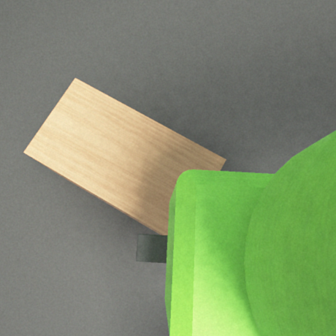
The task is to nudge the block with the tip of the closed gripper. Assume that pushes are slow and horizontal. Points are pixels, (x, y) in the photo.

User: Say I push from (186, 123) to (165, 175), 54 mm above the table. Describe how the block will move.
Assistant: It slides, and turns clockwise by about 30° (seen from above).
